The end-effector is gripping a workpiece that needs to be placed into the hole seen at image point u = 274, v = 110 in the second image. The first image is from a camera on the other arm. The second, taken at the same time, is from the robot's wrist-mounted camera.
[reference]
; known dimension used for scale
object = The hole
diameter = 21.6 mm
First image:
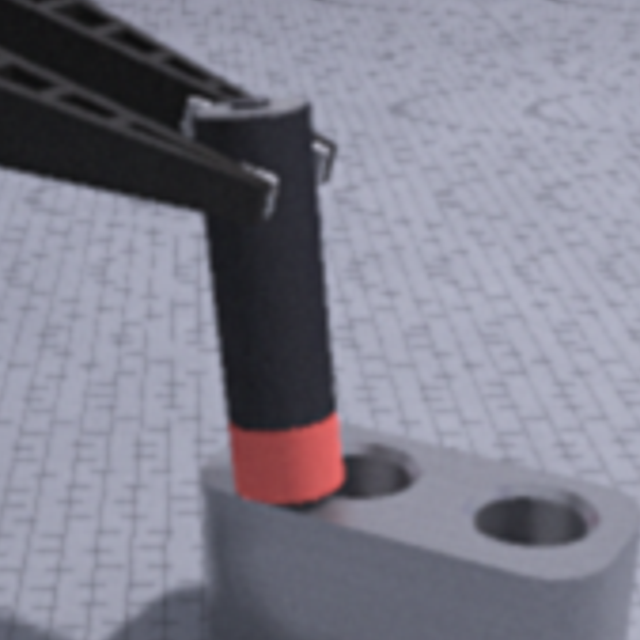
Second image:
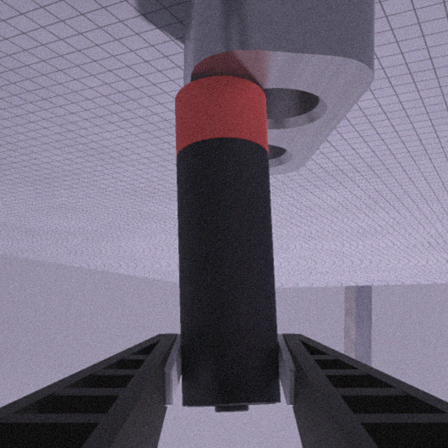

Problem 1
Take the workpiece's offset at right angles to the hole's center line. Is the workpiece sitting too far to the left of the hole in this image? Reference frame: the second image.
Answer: Yes
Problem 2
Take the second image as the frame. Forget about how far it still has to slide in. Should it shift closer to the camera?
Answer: No
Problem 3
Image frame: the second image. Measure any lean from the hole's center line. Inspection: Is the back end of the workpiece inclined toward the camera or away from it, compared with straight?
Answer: The back end is inclined 7° toward the camera.
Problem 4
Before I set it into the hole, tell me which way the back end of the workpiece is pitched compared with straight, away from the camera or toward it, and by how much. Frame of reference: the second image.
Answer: Toward the camera by 7°
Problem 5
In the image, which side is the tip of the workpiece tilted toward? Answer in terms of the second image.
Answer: Left
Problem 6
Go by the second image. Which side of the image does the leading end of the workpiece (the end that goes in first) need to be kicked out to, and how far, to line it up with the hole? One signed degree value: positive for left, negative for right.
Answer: -3°
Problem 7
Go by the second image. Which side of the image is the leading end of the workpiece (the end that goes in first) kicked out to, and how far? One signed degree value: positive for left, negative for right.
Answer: 3°
